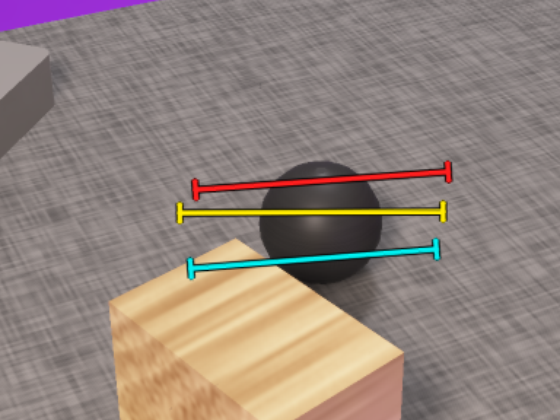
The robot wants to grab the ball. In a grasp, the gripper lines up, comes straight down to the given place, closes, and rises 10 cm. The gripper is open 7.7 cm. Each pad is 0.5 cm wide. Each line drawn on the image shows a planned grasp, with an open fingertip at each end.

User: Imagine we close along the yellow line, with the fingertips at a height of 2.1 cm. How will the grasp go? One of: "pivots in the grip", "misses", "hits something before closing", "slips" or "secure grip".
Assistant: secure grip
